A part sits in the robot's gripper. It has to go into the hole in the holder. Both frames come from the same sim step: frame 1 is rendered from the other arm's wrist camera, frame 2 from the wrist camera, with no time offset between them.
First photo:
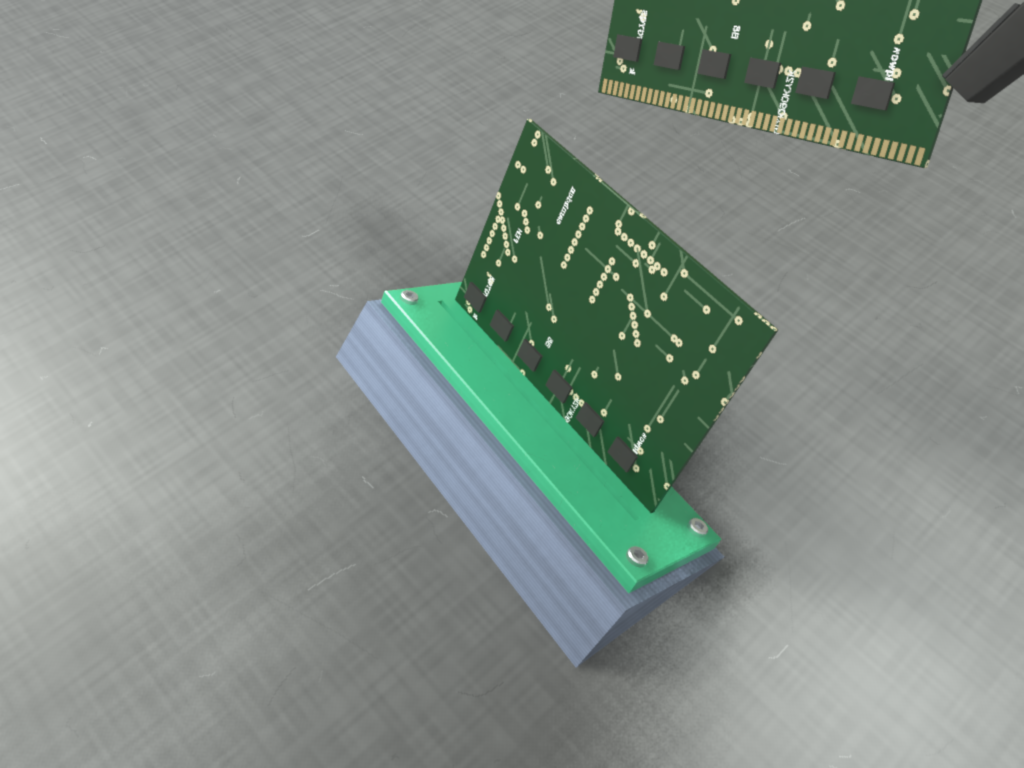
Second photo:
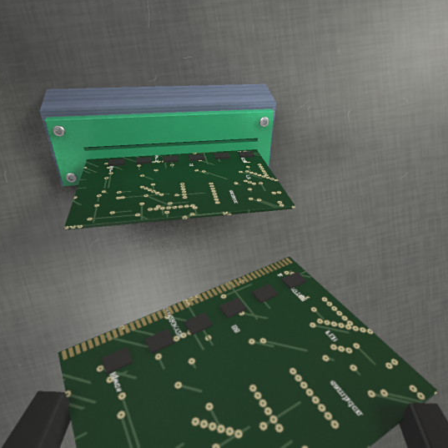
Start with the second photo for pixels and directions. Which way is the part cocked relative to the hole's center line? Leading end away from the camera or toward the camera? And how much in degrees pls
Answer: 1.6 degrees toward
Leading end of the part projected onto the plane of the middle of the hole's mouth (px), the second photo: (174, 186)
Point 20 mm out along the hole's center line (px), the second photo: (177, 159)
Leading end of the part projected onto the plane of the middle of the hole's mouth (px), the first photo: (594, 389)
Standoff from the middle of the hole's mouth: 89.2 mm
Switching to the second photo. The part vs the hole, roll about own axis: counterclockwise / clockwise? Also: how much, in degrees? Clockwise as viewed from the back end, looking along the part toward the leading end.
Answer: 1.2 degrees counterclockwise
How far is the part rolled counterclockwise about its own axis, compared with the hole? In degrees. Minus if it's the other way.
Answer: 1.2
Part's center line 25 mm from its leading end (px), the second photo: (223, 348)
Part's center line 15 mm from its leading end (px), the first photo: (756, 62)
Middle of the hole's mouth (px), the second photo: (174, 144)
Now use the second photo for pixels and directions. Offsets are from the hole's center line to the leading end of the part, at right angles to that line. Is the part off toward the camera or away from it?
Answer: away
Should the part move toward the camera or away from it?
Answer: toward
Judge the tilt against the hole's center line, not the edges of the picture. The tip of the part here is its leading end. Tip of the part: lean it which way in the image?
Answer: Right
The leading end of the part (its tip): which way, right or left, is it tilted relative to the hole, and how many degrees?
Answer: Left, 18.7°
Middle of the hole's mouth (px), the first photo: (530, 400)
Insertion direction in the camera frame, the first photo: [-0.36, 0.74, 0.57]
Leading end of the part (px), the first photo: (740, 125)
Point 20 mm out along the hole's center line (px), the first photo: (556, 347)
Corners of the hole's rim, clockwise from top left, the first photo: (440, 305), (446, 304), (635, 512), (630, 515)
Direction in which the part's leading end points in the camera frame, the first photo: [-0.15, 0.91, 0.39]
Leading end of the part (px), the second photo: (191, 298)
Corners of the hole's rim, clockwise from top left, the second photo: (87, 147), (254, 138), (254, 141), (88, 150)
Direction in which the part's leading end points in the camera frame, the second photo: [-0.50, -0.50, 0.71]
